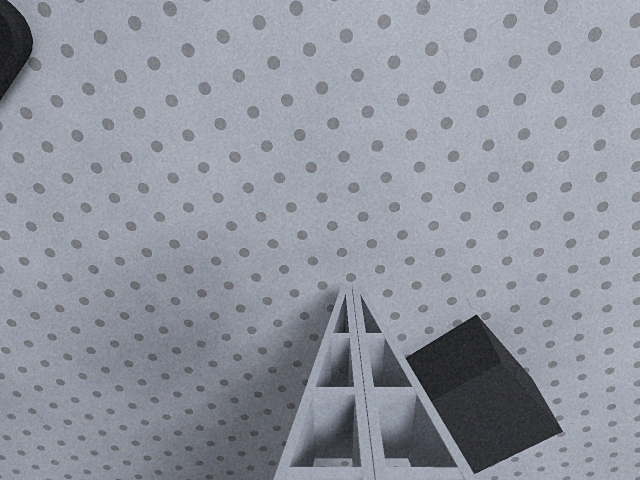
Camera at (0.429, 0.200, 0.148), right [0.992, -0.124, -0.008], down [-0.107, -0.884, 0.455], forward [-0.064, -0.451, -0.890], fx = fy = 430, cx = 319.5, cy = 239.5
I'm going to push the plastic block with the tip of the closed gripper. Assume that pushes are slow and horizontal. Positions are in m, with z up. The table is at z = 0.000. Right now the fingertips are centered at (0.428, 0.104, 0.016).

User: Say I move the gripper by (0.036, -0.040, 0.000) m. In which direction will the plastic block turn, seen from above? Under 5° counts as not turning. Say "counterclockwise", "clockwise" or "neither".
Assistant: neither

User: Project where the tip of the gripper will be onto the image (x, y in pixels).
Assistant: (446, 377)

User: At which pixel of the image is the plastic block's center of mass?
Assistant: (472, 396)
